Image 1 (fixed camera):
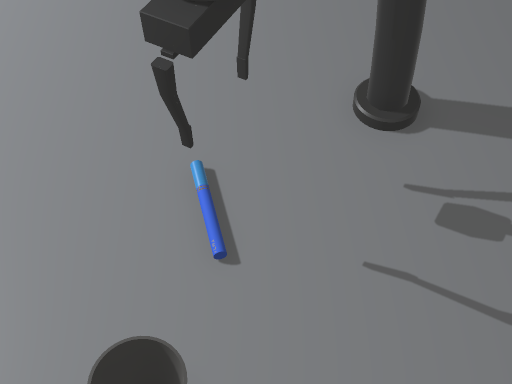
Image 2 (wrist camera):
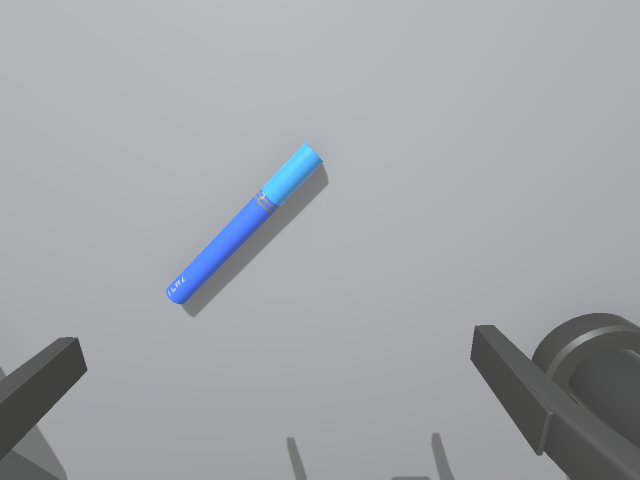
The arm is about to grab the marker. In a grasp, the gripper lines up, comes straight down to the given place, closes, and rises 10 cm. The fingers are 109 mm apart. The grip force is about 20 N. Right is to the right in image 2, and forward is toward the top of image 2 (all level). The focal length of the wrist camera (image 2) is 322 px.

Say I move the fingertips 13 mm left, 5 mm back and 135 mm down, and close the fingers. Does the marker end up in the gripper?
Yes
